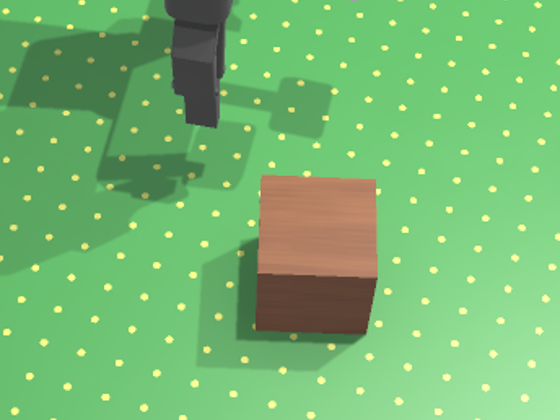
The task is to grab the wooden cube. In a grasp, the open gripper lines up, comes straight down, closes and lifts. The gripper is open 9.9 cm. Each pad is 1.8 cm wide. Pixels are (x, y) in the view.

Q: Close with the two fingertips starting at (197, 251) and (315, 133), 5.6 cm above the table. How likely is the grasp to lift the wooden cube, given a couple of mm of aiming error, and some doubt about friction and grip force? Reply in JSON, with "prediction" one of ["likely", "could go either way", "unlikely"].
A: {"prediction": "unlikely"}
